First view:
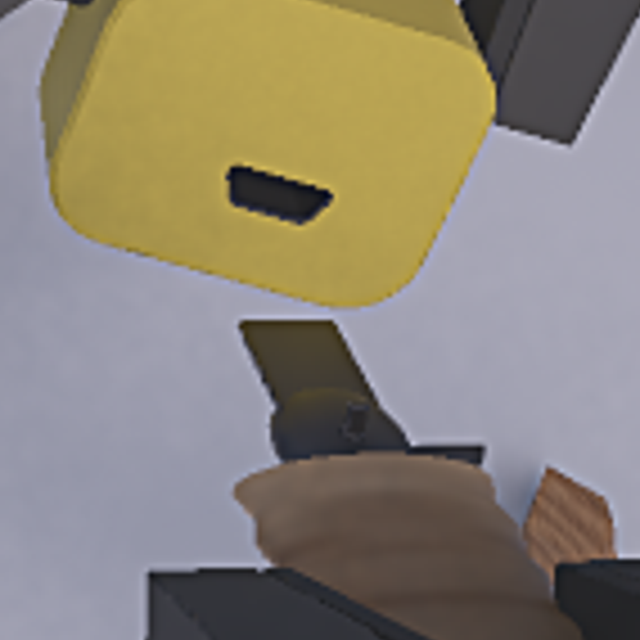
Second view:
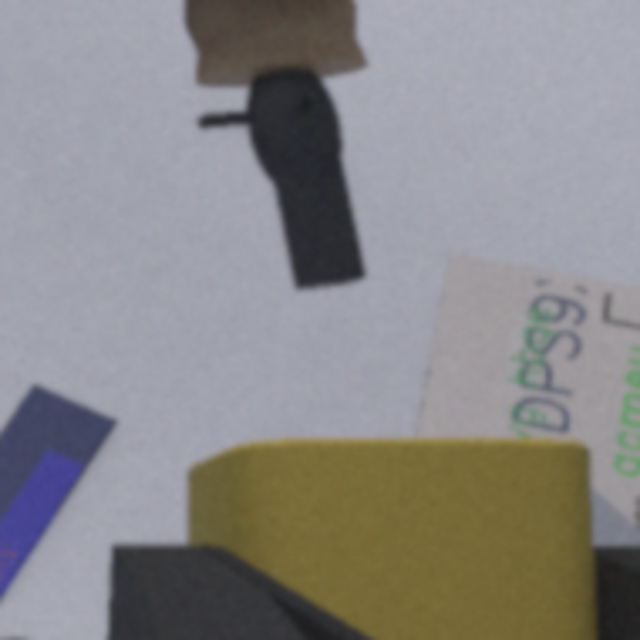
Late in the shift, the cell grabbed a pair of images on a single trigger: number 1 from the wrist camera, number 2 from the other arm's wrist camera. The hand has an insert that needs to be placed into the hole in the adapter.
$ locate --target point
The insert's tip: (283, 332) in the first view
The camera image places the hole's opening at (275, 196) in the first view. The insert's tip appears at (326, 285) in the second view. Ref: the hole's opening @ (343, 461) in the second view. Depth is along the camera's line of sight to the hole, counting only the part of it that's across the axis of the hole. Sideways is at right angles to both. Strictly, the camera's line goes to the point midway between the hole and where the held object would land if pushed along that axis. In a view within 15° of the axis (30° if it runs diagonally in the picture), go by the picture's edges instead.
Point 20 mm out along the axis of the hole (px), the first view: (311, 330)
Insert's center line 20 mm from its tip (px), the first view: (372, 506)
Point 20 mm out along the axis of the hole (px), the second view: (337, 215)
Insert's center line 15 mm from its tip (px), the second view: (290, 109)
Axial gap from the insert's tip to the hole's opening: 14.9 mm
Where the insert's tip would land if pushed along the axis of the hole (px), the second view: (331, 466)
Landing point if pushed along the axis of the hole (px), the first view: (258, 233)
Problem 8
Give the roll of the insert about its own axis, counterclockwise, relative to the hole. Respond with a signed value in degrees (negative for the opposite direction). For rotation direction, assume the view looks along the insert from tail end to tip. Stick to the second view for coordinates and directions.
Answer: 14
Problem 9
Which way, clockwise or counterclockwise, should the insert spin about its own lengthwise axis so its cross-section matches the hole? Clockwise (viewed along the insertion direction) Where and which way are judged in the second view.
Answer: Clockwise
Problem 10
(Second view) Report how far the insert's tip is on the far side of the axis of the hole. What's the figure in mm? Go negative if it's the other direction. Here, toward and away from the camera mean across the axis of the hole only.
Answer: 2.8
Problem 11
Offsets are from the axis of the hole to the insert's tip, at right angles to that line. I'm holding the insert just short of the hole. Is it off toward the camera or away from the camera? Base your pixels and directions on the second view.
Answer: It's off away from the camera.
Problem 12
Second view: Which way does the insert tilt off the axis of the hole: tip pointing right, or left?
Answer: Right
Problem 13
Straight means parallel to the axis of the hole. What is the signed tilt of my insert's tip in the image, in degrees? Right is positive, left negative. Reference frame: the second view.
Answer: 10°
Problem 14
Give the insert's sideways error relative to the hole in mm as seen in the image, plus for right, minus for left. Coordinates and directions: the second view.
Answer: -0.9 mm
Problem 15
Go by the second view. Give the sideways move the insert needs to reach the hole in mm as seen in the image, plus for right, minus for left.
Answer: +0.9 mm
